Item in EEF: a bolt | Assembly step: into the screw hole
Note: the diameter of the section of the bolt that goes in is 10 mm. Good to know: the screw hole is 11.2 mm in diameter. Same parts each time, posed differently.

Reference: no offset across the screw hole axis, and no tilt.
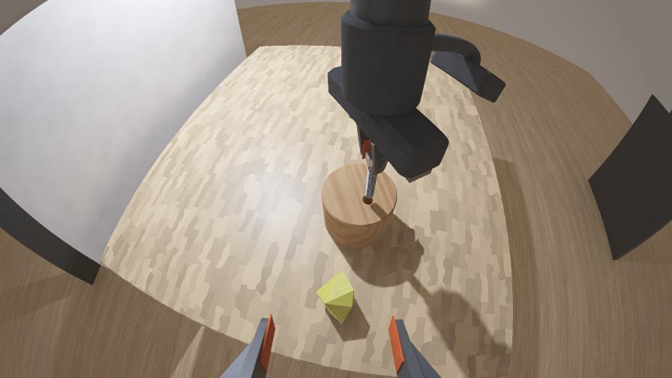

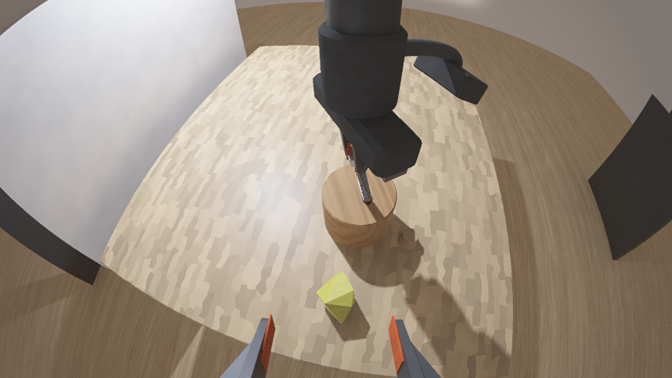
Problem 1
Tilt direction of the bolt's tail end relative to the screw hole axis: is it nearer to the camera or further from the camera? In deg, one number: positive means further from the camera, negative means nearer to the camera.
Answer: 5
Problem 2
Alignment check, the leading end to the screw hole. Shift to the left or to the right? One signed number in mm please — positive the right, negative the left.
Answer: 1.3
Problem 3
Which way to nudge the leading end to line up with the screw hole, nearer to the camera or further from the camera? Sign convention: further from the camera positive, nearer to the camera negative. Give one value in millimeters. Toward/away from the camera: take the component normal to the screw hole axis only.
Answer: 1.1

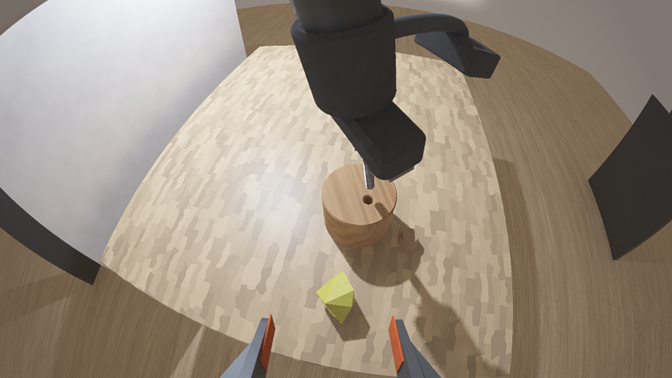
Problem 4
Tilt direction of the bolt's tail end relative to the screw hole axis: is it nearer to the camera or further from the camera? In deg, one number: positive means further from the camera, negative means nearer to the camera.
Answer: -3
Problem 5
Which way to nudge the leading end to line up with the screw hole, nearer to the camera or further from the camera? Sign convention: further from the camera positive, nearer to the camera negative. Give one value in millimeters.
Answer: -6.1
